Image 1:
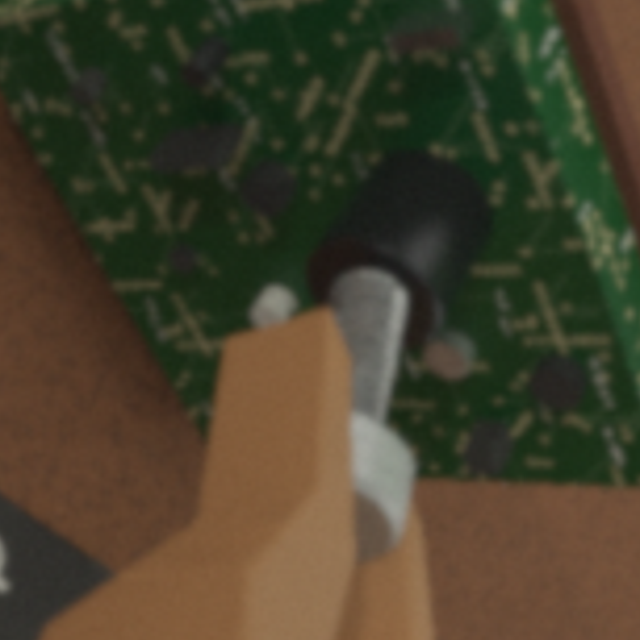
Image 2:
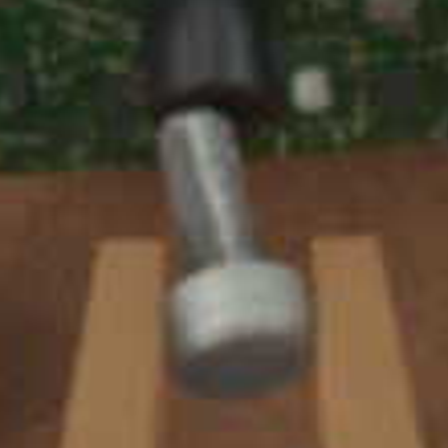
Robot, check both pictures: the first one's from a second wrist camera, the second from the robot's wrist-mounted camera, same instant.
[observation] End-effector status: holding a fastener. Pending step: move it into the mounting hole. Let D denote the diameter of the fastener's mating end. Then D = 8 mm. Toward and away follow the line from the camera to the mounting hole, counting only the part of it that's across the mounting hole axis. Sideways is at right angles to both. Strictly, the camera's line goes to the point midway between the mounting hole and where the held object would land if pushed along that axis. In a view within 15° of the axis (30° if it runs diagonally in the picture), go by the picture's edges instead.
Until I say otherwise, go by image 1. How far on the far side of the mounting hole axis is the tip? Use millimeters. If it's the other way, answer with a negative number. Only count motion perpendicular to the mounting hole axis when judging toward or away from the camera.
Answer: -4

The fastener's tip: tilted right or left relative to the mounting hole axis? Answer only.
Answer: left

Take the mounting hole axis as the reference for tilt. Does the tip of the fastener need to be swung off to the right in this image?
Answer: Yes.
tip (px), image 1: (369, 296)
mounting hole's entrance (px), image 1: (370, 298)
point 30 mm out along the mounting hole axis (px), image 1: (242, 503)
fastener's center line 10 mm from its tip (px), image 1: (353, 367)
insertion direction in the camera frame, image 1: [0.42, -0.70, 0.58]
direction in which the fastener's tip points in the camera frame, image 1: [0.18, -0.76, 0.62]
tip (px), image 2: (193, 132)
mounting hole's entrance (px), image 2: (216, 115)
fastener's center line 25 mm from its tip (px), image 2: (239, 331)
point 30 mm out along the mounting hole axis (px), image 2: (240, 378)
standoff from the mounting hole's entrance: 3 mm
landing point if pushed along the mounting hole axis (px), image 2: (192, 108)
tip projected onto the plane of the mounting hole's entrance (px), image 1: (381, 278)
